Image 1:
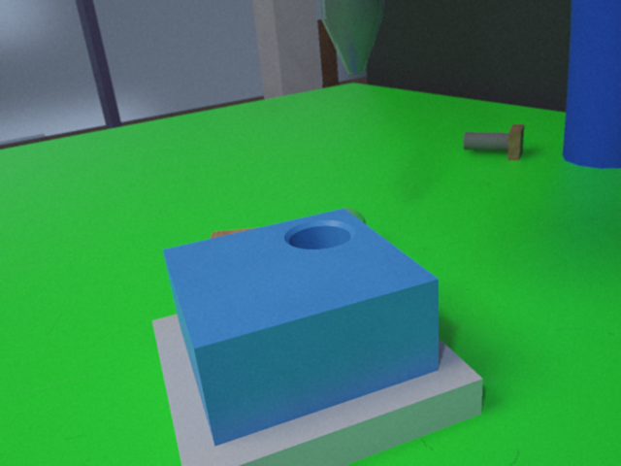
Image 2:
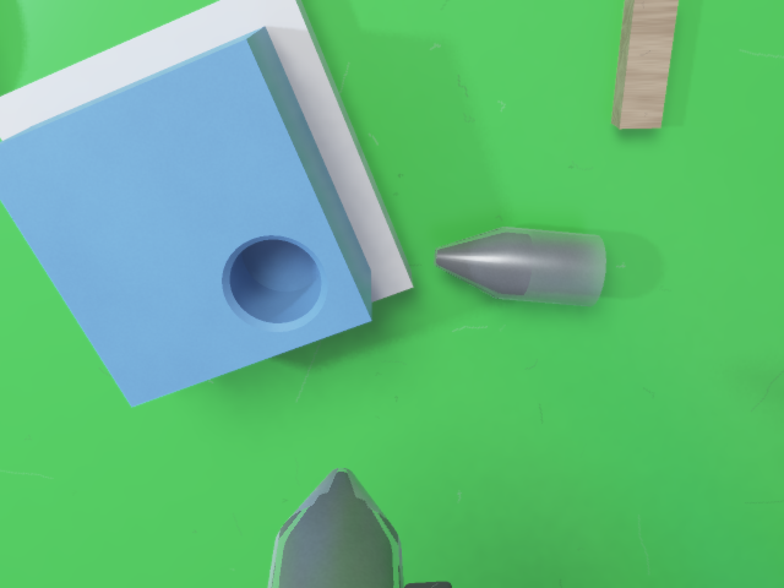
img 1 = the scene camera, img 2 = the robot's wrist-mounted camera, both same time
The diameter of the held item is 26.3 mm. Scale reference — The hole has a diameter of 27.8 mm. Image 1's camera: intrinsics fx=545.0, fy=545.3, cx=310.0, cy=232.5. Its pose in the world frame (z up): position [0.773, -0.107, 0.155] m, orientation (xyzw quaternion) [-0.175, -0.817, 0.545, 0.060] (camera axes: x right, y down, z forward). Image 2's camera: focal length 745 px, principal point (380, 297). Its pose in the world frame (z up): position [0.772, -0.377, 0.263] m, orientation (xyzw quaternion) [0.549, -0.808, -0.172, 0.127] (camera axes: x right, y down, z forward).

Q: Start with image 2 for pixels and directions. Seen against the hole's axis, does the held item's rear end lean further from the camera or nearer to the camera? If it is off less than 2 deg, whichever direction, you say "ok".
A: ok
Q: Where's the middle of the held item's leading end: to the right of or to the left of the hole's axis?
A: right
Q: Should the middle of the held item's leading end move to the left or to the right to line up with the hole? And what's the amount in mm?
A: left, 25.0 mm
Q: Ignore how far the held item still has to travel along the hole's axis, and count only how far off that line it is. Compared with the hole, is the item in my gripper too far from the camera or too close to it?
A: It's too far from the camera.
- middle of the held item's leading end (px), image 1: (356, 73)
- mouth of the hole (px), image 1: (319, 234)
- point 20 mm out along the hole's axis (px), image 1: (315, 191)
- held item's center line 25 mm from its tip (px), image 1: (352, 11)
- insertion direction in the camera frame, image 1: [0.09, 0.91, 0.40]
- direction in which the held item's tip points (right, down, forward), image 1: [0.09, 0.91, 0.40]
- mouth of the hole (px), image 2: (274, 285)
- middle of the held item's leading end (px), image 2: (341, 478)
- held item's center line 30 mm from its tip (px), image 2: (336, 575)
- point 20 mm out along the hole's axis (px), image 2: (266, 314)
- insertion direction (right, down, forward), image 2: [-0.02, -0.42, 0.91]
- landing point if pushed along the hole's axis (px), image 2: (348, 347)
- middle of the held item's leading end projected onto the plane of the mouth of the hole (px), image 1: (364, 212)
